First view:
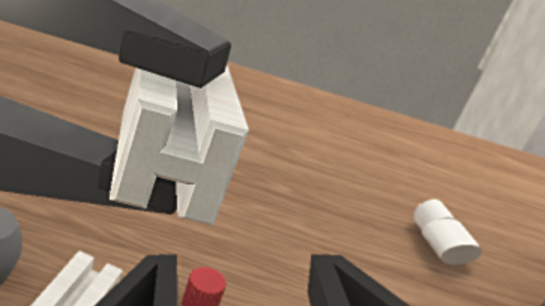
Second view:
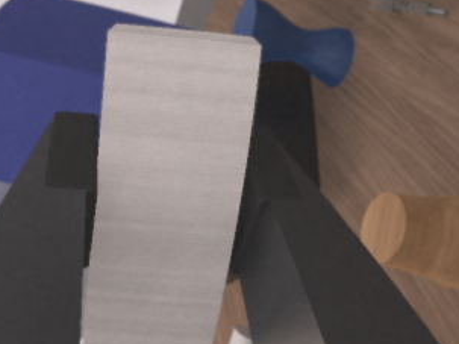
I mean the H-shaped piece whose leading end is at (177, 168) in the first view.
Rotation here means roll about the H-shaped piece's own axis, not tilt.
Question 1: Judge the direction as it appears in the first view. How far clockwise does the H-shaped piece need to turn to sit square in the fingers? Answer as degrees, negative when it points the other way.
-5.1

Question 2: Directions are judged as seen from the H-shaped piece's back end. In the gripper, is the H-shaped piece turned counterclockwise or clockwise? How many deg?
5.1 degrees counterclockwise
